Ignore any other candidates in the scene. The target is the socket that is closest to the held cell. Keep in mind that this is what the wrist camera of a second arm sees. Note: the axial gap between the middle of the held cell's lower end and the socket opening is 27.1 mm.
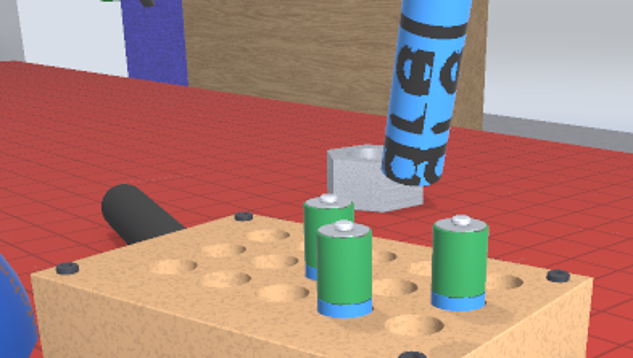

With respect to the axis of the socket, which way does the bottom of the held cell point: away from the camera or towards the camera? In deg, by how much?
15 deg away
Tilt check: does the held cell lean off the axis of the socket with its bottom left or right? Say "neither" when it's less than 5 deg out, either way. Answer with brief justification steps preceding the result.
Bottom at (411, 173)
20 mm back along its center line: (428, 57)
If it were straight, that would be at (413, 49)
The difference has a component of 15.2 px right
At about 6.25 px/mm, that's 15.2 / 6.25 = 2.4 mm
Its upper end leans asin(2.4 / 20) = 7° that way, so its bottom points left
Final answer: left
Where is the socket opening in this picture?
(413, 324)
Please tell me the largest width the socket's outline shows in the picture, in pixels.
60
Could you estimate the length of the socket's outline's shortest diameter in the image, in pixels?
21
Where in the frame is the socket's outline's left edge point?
(383, 324)
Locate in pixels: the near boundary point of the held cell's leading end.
(409, 187)
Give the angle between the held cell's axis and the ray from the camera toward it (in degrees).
64
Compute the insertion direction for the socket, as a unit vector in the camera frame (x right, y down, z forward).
[0.00, 0.91, 0.41]
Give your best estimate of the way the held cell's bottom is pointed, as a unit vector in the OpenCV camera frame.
[-0.10, 0.77, 0.64]
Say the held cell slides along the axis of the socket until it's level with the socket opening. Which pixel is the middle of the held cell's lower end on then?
(408, 321)
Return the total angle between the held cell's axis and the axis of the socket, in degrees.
17
